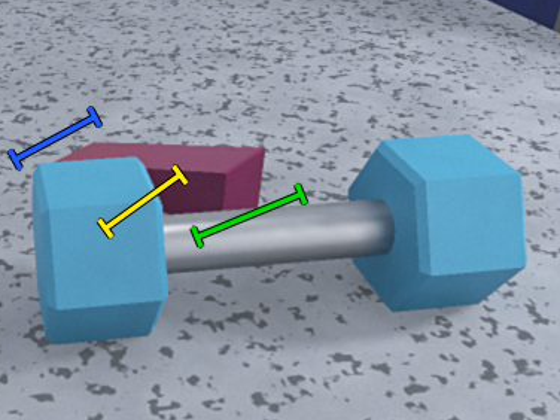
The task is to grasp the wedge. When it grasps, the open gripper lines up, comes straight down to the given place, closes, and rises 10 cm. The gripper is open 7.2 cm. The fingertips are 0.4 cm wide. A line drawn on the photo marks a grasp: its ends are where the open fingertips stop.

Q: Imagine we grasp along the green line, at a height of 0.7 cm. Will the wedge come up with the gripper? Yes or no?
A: No
